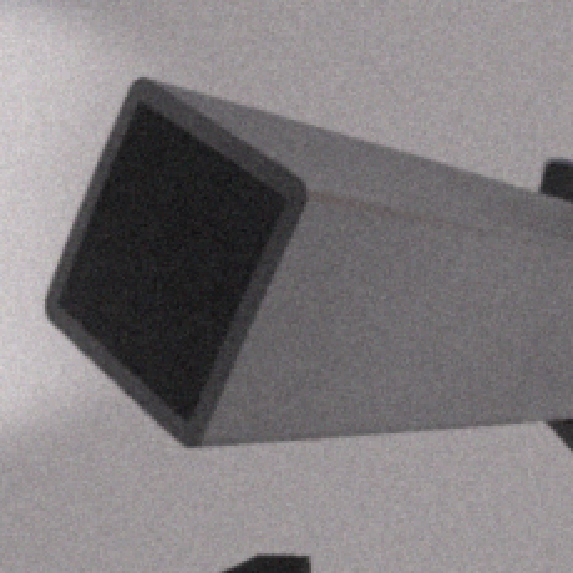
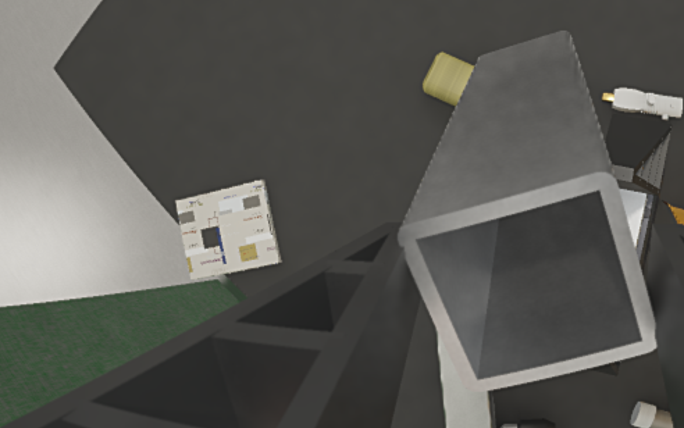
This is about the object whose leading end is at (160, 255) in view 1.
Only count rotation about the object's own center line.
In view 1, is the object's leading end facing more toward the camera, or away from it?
Toward

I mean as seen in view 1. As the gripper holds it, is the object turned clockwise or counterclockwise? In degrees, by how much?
17° clockwise

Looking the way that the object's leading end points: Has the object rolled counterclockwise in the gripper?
Yes
